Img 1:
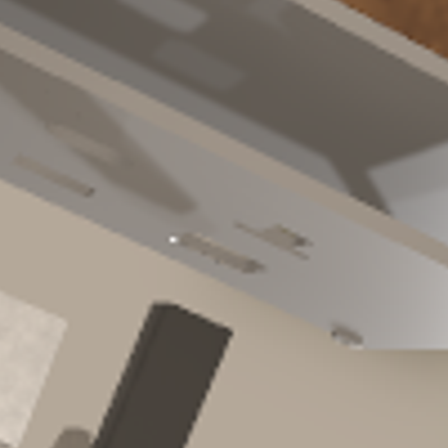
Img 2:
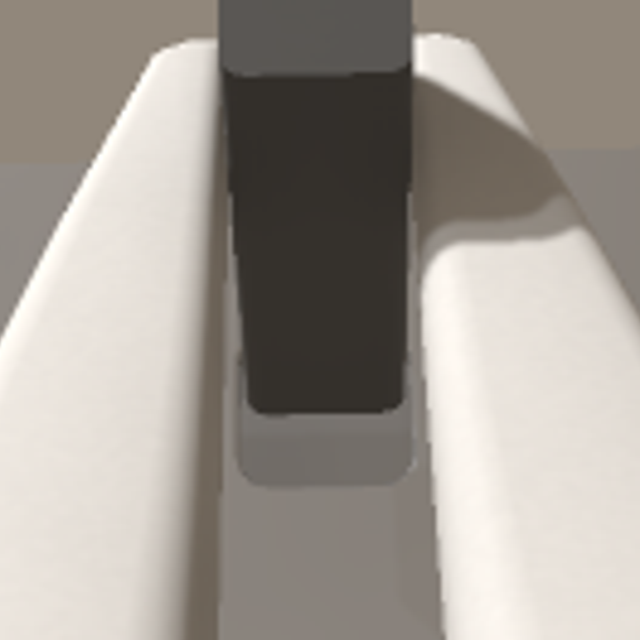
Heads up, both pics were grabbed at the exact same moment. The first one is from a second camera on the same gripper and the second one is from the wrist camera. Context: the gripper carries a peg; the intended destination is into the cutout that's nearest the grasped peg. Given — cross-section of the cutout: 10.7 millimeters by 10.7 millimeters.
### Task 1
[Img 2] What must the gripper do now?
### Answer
It's lined up and straight, so guide it straight in.
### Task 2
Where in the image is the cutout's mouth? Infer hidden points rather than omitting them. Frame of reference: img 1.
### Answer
[218, 253]
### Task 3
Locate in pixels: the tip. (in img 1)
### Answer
[192, 317]
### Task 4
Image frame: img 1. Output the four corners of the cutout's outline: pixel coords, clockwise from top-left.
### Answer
[169, 239], [192, 231], [270, 268], [242, 273]
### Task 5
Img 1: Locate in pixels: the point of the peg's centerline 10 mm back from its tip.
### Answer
[161, 391]
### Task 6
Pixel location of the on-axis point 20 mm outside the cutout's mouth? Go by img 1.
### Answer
[157, 401]
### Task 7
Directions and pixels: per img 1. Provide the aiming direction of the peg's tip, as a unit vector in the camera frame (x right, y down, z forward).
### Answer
[0.39, -0.92, -0.01]
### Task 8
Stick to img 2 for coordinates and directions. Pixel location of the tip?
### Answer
[323, 342]
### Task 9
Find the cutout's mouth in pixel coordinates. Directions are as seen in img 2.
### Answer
[325, 406]
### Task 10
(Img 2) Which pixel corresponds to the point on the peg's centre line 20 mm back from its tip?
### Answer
[319, 171]
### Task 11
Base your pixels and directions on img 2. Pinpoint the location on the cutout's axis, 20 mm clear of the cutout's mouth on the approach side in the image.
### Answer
[321, 249]
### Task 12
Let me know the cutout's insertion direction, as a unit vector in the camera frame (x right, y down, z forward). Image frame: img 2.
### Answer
[0.02, 0.54, 0.84]
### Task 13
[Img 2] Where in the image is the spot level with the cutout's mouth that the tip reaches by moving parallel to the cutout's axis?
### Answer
[325, 406]
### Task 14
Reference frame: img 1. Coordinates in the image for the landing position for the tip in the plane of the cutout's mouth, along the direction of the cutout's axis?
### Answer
[218, 253]
